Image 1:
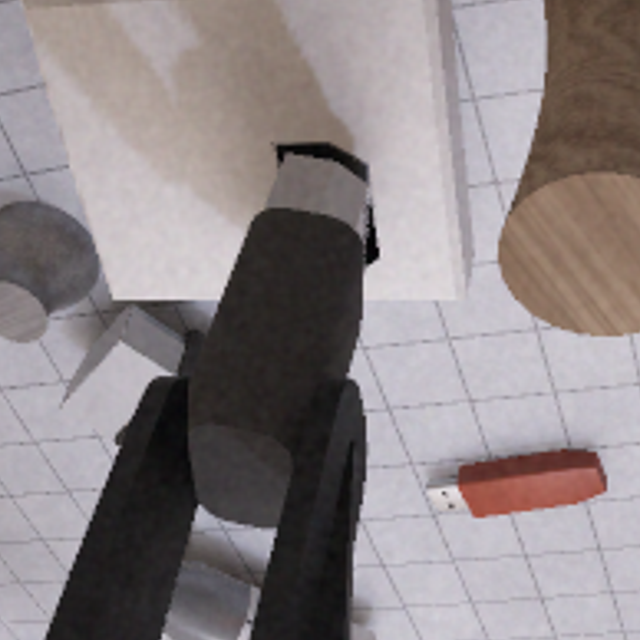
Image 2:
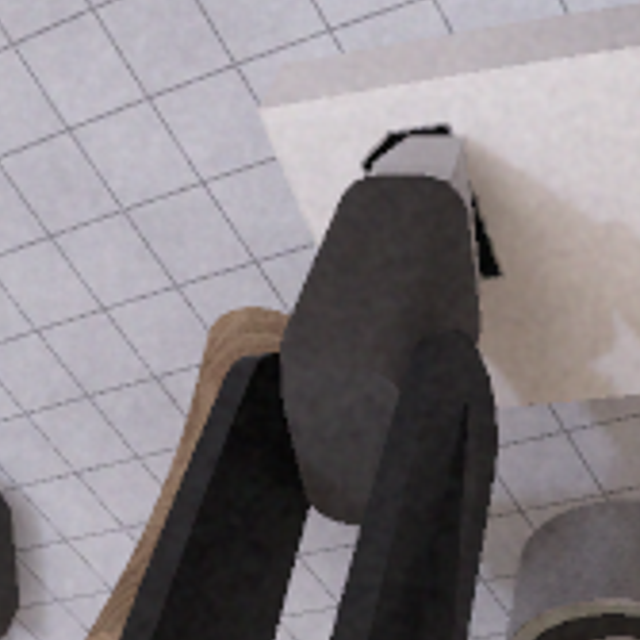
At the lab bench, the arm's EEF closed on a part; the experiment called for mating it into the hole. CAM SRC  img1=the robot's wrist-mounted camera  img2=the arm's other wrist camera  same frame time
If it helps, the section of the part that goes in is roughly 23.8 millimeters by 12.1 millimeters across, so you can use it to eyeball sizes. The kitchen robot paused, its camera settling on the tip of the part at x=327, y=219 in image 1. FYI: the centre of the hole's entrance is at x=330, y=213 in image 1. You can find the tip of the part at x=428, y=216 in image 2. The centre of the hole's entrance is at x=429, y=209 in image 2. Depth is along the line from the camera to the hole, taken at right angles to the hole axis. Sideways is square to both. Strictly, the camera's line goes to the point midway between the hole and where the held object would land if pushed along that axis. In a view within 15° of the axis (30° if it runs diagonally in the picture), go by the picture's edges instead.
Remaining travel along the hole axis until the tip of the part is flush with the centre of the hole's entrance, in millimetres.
1.6 mm

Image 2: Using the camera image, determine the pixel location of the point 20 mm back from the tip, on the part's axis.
x=398, y=305

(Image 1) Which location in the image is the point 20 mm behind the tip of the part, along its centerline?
x=292, y=321

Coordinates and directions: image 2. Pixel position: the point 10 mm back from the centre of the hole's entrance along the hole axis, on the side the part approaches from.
x=412, y=257

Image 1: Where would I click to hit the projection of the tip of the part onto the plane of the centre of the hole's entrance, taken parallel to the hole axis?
x=329, y=213

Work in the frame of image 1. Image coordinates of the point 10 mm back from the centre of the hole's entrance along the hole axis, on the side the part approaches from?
x=317, y=257

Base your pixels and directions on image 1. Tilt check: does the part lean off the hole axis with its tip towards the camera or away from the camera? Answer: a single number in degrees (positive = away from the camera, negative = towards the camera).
-6

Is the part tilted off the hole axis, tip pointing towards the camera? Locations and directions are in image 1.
Yes

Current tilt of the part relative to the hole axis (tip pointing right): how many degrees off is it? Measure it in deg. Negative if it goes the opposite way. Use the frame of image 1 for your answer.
1

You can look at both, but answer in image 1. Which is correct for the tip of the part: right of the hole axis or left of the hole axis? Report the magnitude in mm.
0.2 mm left

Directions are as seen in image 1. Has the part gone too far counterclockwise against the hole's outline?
No

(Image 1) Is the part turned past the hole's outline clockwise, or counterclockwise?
clockwise

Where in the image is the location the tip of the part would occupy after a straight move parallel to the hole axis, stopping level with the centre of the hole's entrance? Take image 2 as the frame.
x=430, y=209
